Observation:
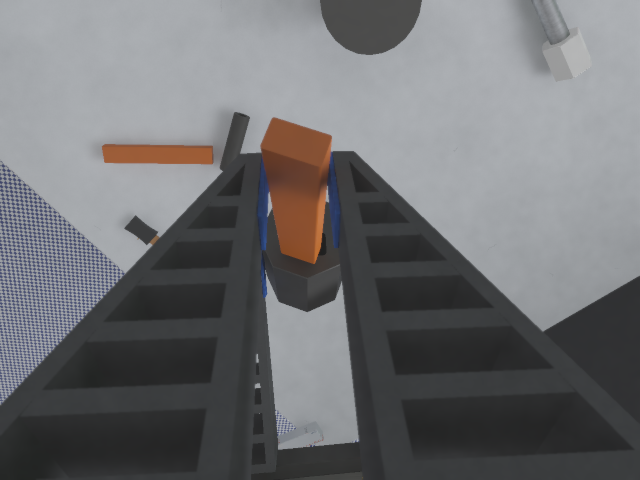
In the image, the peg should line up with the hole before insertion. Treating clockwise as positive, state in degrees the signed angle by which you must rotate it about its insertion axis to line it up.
-21°

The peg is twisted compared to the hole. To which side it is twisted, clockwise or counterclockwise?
Clockwise

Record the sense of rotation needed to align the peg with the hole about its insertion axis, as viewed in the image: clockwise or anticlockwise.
anticlockwise

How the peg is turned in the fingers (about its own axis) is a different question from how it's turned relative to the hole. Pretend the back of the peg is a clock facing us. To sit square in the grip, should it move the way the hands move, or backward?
It should move backward, 21°.

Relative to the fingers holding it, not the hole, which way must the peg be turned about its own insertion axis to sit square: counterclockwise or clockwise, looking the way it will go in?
Counterclockwise

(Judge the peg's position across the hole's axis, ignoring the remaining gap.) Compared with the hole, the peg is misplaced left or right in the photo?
Left

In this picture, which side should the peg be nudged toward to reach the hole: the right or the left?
It should be nudged toward the right.

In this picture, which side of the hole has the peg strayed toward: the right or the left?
It has strayed toward the left.

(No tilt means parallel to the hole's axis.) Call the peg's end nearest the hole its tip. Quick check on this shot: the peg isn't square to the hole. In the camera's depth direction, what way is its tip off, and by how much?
Away from the camera, 9°

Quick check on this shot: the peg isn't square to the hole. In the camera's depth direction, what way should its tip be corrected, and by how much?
Toward the camera, 9°

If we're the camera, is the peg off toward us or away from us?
toward us

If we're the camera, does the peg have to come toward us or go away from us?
away from us

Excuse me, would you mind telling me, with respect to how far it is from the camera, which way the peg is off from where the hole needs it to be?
Too near the camera
